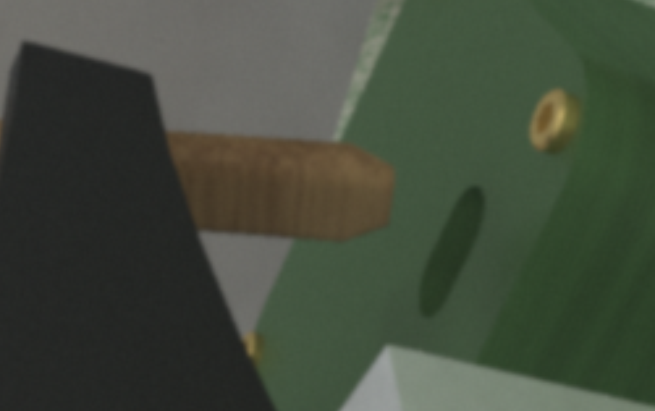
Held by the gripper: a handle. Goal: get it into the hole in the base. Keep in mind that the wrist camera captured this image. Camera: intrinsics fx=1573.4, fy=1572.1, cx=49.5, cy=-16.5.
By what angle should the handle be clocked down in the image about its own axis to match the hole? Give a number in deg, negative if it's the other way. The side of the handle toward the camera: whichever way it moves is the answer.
-21
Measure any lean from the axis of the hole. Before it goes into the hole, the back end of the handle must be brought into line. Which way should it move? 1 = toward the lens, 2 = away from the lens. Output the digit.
1
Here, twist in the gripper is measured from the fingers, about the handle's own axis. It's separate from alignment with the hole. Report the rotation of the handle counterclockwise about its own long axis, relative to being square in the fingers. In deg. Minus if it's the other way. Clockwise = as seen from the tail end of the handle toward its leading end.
-1
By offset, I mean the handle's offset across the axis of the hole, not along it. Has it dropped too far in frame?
No
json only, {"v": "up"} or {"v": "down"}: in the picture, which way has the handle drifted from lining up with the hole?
{"v": "up"}
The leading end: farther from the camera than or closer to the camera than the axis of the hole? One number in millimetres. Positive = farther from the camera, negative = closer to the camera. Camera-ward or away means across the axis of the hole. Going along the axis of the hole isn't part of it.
-1.1
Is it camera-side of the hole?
Yes.
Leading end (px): (390, 196)
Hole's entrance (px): (450, 251)
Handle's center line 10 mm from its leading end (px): (280, 188)
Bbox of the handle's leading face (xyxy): [386, 166, 394, 225]
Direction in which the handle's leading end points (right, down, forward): [0.99, 0.06, -0.12]
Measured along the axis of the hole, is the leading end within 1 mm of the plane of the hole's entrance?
No
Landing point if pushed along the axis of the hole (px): (465, 222)
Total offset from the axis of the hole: 3.1 mm
